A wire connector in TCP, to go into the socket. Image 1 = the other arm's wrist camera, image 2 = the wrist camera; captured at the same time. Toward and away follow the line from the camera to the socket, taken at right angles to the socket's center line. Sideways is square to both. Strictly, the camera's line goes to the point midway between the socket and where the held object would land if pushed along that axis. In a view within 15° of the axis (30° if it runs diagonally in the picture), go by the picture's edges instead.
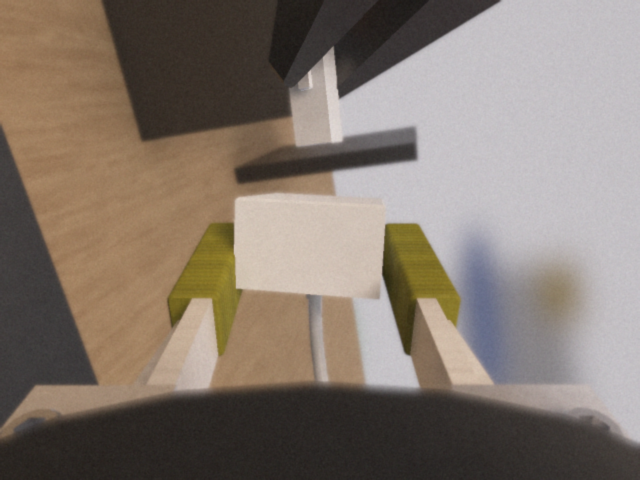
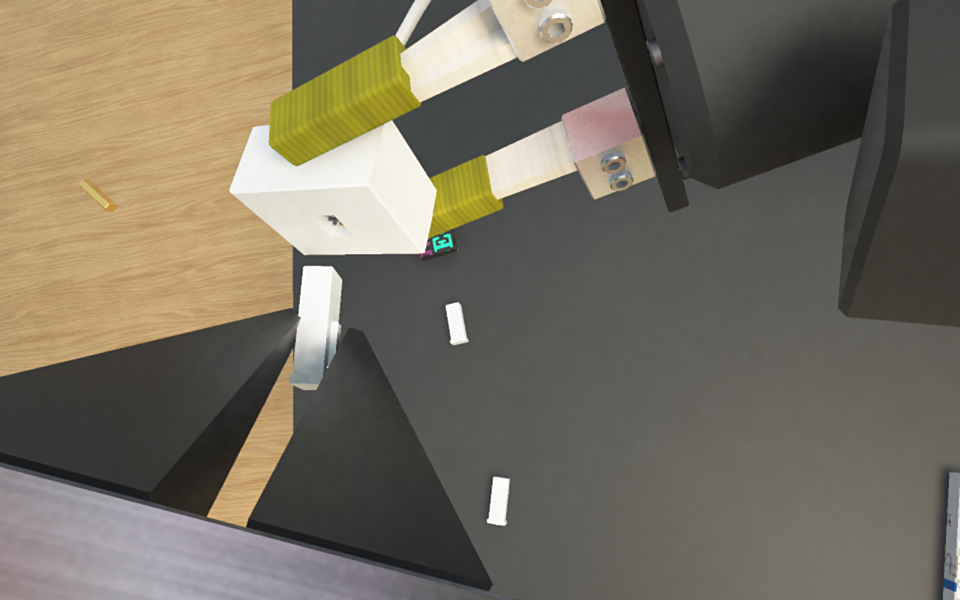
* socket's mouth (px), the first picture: (318, 197)
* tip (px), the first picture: (319, 144)
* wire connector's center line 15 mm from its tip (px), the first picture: (312, 76)
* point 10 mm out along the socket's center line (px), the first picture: (320, 155)
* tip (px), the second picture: (323, 272)
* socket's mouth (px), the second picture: (331, 226)
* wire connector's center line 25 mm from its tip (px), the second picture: (313, 379)
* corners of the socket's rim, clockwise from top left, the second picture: (308, 216), (334, 215), (354, 235), (329, 236)
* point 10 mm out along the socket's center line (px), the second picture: (321, 263)
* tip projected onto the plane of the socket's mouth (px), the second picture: (336, 226)
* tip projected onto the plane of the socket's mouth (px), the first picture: (317, 197)

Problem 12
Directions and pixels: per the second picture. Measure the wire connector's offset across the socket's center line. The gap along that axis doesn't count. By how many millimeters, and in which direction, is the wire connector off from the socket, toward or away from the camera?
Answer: 0.7 mm toward the camera

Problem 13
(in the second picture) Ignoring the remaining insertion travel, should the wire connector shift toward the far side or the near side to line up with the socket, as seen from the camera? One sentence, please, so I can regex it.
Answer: It should shift toward the far side.

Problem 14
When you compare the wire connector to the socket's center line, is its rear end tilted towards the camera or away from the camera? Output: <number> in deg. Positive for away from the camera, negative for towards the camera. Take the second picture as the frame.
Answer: 3

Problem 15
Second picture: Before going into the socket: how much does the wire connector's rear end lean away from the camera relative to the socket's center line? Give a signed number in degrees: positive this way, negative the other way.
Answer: 3

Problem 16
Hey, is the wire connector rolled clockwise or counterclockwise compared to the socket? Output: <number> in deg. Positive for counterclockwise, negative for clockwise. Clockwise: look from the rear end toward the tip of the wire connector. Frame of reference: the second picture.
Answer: -18

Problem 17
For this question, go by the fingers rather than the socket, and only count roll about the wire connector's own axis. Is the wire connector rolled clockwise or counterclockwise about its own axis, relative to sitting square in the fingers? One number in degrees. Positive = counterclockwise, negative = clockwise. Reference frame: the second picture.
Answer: 14

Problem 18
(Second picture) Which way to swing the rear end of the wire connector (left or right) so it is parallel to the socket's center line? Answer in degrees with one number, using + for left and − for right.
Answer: 10

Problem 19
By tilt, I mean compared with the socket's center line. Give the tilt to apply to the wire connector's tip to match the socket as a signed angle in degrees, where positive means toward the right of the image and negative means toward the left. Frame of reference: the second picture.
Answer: +10°

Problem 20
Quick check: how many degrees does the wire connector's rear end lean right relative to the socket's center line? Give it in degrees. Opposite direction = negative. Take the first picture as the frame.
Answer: -9

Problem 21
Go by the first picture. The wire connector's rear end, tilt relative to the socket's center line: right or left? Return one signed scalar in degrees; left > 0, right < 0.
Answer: 9
